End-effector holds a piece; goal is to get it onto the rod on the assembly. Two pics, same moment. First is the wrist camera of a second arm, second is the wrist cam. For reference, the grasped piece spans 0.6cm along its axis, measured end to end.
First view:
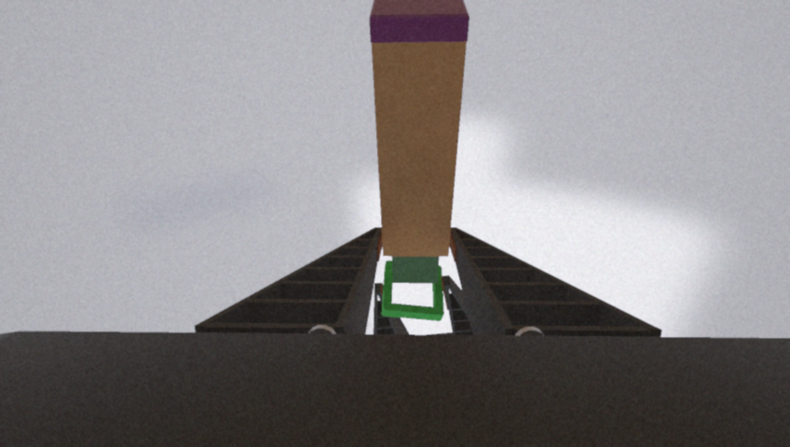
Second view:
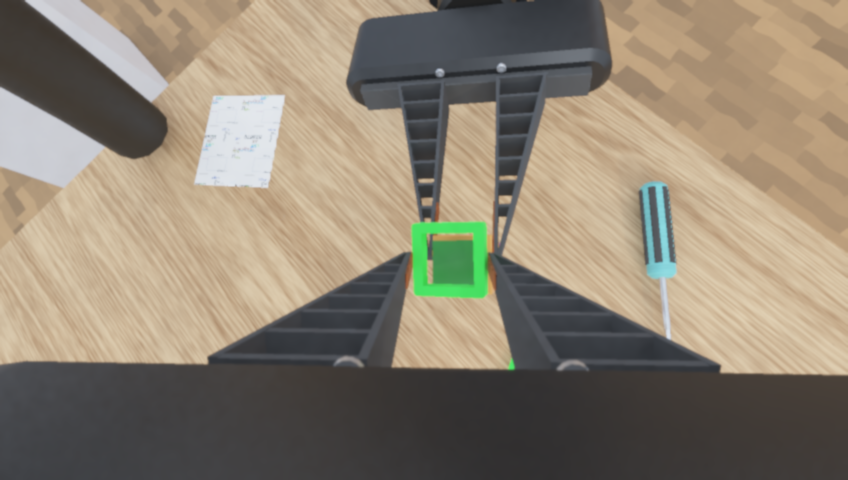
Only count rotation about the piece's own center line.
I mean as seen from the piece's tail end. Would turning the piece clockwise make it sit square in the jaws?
Yes
